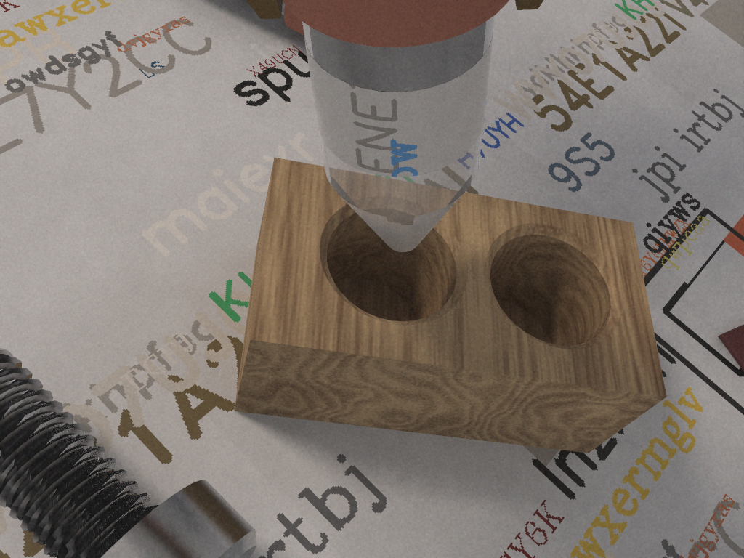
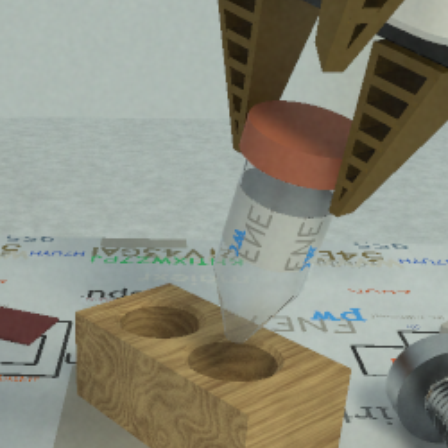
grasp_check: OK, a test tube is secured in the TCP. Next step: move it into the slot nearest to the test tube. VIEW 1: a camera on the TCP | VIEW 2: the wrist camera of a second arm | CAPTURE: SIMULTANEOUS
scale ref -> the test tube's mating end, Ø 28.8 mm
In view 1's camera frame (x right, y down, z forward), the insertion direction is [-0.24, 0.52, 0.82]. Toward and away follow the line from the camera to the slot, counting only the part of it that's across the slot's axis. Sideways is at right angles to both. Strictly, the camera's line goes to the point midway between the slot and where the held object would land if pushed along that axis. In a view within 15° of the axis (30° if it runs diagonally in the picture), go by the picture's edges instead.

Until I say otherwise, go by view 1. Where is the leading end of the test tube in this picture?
(402, 238)

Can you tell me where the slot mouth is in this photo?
(395, 257)

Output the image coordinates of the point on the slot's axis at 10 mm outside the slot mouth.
(407, 231)

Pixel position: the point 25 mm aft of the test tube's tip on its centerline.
(401, 159)

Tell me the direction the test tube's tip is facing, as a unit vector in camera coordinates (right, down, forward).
[0.04, 0.54, 0.84]

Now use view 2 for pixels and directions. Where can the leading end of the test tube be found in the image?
(235, 336)

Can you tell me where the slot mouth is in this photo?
(232, 356)

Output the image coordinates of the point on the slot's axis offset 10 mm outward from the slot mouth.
(234, 330)

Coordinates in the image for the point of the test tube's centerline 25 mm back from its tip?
(257, 275)

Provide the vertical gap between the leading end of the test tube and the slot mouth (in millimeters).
7.7 mm

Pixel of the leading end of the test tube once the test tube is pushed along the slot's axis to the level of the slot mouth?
(233, 356)

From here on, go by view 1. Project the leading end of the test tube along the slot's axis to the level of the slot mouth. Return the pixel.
(393, 258)

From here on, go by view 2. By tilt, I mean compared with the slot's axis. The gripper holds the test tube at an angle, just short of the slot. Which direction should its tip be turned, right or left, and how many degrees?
Right, 12 degrees

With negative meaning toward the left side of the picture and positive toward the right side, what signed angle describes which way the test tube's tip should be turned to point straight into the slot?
+12°

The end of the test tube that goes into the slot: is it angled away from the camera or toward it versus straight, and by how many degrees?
Away from the camera, 11°

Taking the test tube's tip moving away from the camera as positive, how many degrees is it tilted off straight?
11°
